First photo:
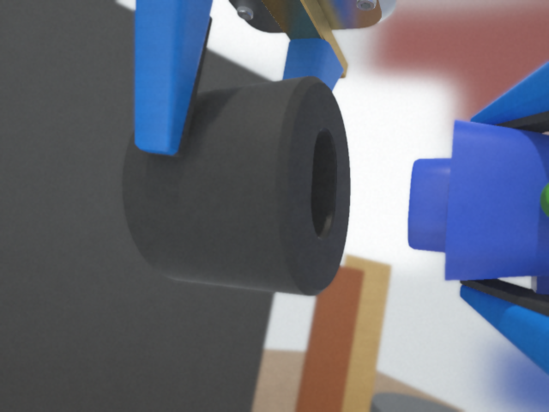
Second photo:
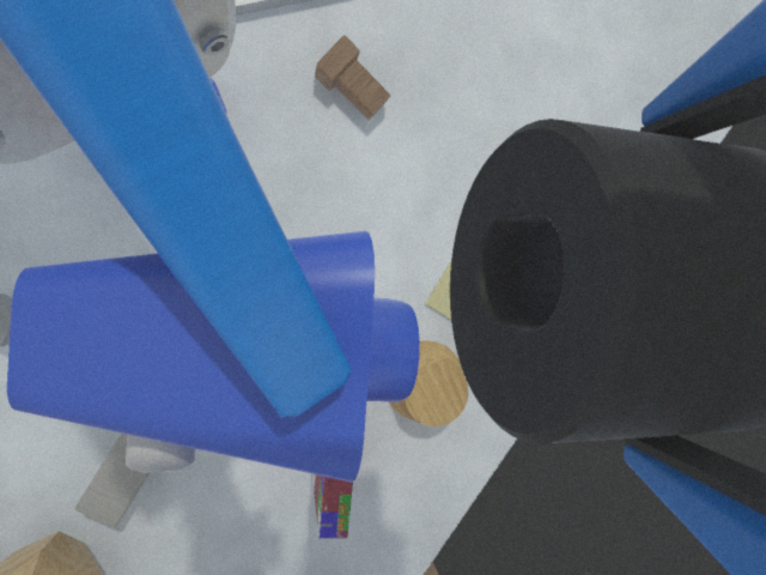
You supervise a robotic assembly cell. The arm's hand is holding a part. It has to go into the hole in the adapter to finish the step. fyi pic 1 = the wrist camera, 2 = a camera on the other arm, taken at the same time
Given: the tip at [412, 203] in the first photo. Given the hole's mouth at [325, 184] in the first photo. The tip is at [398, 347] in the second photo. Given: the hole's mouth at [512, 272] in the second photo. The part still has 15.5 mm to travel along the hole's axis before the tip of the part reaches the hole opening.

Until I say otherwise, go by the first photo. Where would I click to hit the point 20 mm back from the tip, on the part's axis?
[527, 209]
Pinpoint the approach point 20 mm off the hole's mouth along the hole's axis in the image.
[434, 182]
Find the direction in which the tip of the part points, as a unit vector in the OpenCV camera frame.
[-0.89, -0.05, 0.46]
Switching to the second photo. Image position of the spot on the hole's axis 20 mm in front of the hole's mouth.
[373, 265]
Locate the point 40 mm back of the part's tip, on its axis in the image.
[62, 334]
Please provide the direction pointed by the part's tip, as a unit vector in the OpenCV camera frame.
[0.97, 0.06, 0.25]
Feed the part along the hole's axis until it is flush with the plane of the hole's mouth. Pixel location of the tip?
[501, 347]
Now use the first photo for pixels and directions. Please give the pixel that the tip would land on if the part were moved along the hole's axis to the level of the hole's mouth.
[339, 202]
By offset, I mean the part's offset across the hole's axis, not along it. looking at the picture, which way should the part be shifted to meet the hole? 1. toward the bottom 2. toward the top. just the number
2
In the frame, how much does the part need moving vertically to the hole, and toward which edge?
4 mm, toward the top edge
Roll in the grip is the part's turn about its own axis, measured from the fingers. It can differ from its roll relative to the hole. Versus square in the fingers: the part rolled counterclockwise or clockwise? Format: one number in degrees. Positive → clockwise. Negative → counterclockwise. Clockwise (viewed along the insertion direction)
+8
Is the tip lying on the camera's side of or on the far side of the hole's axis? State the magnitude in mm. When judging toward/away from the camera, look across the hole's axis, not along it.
far side, 10 mm
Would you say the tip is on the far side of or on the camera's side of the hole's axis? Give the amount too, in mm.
far side, 10 mm
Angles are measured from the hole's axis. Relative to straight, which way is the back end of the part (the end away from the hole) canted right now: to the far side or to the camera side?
Camera side
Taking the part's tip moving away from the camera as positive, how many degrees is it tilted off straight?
2°
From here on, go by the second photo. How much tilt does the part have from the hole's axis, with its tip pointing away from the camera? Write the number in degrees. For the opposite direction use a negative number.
-2
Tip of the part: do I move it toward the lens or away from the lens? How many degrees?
Away from the lens, 2°
